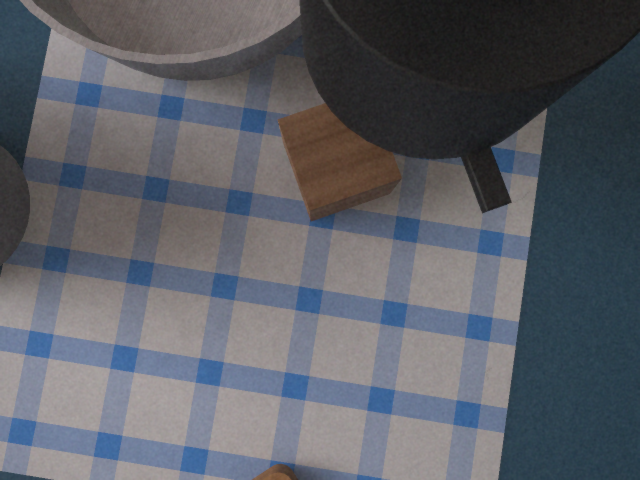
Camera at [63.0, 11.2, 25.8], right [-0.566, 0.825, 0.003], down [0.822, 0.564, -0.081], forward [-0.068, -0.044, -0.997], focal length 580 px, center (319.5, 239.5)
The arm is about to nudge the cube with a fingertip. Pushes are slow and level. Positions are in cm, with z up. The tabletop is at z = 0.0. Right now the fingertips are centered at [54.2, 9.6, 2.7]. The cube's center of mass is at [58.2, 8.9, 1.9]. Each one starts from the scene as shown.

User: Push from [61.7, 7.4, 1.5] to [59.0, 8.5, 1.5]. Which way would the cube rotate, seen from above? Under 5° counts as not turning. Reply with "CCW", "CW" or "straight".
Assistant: straight

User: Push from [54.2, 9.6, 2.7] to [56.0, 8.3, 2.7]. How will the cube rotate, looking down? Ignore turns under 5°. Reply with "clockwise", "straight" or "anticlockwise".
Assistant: anticlockwise
